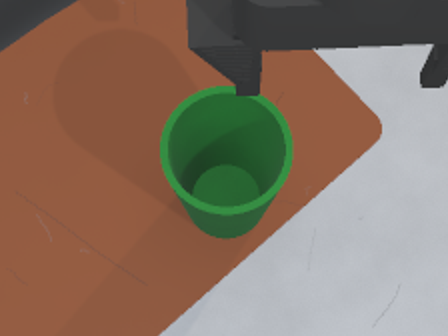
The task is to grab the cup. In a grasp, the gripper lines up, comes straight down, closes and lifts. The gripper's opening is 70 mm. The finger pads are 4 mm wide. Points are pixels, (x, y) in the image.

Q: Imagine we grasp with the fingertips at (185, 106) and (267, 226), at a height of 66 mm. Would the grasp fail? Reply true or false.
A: false
